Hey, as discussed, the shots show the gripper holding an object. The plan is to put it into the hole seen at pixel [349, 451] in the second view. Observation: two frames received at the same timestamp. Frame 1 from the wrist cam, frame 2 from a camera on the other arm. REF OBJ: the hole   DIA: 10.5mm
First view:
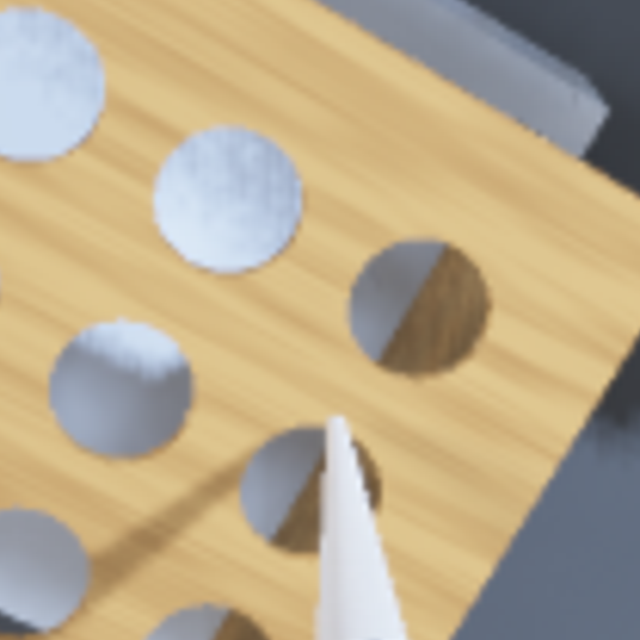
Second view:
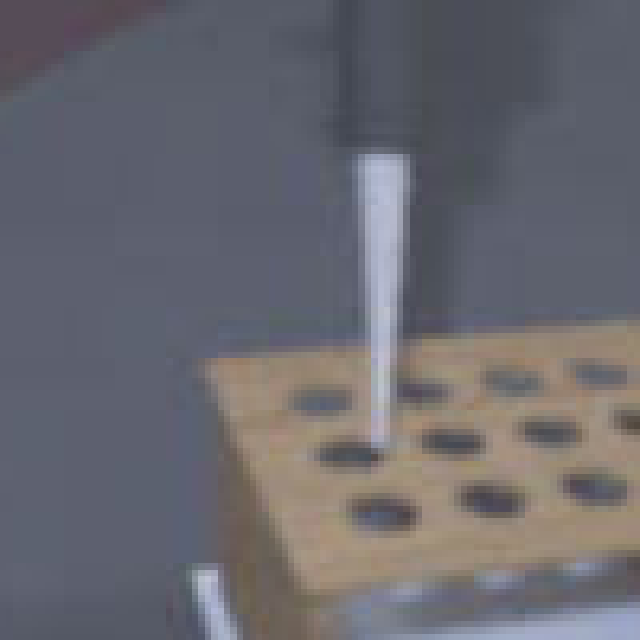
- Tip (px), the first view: (336, 423)
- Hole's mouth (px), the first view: (311, 493)
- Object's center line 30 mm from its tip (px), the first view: (358, 622)
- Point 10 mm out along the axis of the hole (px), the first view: (326, 540)
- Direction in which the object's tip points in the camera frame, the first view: [-0.12, -0.52, 0.85]
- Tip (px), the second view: (379, 447)
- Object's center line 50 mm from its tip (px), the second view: (381, 84)
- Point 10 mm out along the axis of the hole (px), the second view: (353, 389)
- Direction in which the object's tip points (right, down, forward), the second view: [0.07, 0.90, 0.43]
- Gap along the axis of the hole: 4.2 mm
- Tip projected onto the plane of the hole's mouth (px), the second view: (378, 473)
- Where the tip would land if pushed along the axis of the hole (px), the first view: (329, 405)
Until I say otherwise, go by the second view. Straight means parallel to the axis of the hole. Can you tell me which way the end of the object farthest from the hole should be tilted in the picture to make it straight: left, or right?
Right
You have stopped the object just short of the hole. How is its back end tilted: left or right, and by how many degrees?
Left, 2°
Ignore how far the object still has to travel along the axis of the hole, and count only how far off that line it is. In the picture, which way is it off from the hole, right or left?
right
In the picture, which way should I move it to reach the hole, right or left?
left
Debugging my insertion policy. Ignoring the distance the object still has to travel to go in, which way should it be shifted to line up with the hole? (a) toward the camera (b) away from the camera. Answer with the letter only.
b
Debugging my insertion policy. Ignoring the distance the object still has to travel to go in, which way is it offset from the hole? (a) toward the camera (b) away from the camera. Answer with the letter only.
a
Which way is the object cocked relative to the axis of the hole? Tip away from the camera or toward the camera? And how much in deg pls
Toward, 7 deg
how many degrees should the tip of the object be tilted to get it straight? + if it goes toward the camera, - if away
-7°
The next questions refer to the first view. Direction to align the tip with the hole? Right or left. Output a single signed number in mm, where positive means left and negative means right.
3.4
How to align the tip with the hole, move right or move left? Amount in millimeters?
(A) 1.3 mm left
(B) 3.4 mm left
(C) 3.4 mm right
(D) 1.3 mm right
B
